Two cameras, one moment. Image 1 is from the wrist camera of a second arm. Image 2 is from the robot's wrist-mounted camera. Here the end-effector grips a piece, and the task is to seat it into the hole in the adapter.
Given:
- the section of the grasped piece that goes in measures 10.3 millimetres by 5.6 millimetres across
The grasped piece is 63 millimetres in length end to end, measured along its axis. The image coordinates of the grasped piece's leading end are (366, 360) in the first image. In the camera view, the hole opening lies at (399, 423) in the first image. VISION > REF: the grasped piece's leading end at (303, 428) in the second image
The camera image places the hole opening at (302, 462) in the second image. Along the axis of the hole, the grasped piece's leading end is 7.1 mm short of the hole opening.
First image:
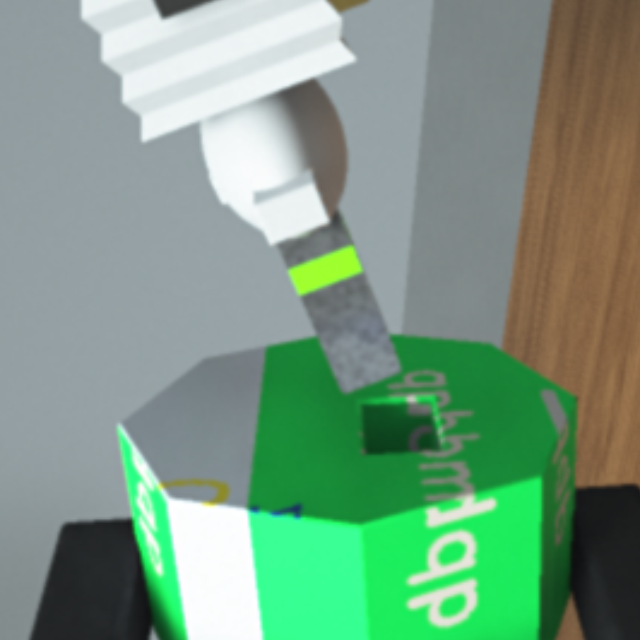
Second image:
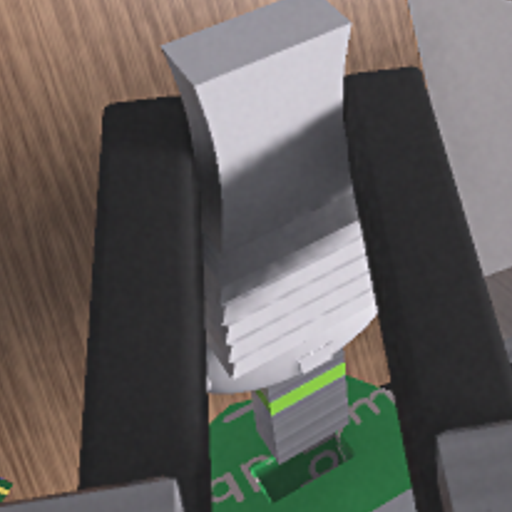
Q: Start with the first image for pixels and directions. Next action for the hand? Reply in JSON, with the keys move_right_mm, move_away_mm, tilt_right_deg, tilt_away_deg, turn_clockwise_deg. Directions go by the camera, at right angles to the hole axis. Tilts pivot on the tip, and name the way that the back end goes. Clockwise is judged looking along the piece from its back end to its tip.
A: {"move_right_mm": 2.9, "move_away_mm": 1.0, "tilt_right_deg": 18, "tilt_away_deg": 4, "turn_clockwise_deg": 4}

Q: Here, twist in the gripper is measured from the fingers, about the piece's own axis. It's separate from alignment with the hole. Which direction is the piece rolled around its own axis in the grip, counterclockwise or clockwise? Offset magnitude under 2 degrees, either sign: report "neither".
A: Counterclockwise
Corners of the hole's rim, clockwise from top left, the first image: (361, 400), (430, 396), (442, 448), (365, 453)
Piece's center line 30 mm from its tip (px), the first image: (232, 40)
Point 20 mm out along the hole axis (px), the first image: (391, 220)
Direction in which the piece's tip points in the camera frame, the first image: [0.30, 0.80, 0.52]
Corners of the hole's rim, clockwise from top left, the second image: (253, 469), (331, 426), (353, 455), (272, 501)
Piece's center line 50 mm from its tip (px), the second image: (268, 133)
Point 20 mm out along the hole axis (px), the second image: (261, 340)
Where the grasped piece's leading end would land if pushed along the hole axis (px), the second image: (317, 471)
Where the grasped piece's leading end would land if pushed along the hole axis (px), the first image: (370, 429)

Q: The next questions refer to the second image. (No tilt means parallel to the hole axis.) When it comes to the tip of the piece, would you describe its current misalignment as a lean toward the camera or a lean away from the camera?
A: Away

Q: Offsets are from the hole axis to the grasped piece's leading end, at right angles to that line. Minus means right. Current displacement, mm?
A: -1.4 mm

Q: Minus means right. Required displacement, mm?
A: 1.4 mm
